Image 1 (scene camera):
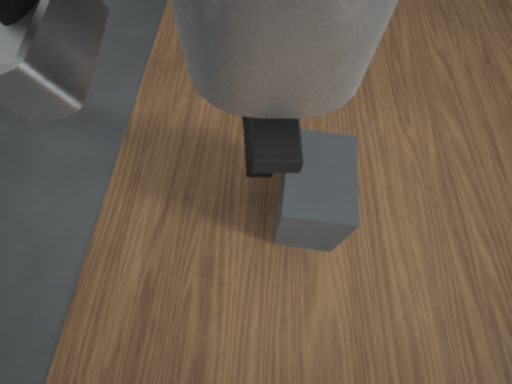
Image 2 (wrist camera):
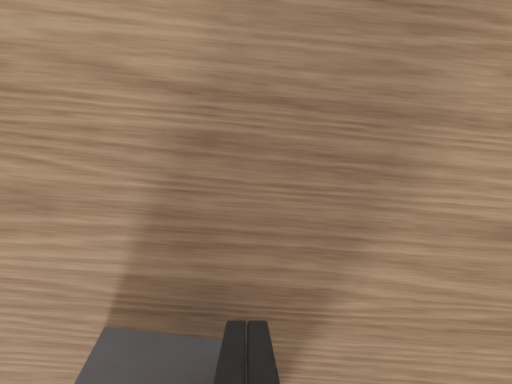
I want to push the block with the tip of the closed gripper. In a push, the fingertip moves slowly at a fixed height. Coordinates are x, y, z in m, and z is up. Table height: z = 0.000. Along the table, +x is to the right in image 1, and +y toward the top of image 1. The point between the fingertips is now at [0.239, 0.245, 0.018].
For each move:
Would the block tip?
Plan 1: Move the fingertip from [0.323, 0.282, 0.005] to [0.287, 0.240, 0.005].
No.
